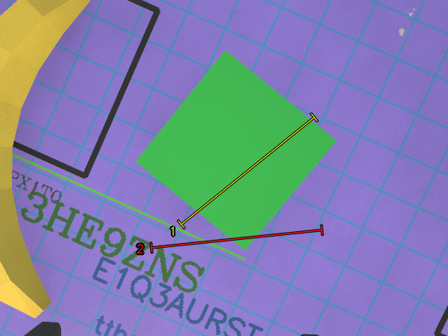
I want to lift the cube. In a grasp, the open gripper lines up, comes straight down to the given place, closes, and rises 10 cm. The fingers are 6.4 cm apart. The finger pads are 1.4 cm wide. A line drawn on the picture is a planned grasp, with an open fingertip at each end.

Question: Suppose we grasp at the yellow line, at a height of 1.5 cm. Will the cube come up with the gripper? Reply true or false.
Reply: true
